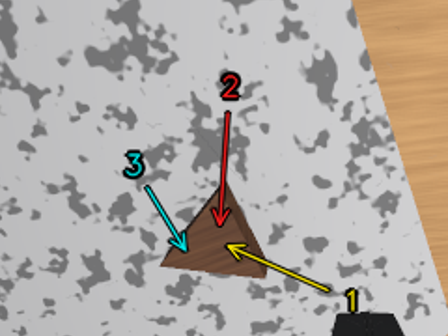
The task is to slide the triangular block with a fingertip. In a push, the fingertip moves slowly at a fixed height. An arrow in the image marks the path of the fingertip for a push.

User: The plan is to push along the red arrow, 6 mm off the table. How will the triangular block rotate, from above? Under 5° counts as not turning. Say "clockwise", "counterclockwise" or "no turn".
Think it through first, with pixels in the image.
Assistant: The push goes from (227, 112) to (219, 224).
In the image, it goes mostly down.
The center of mass is at (217, 239).
The push's line passes through the center of mass.
Pushing down, through the center of mass, slides it with almost no turn.
Answer: no turn
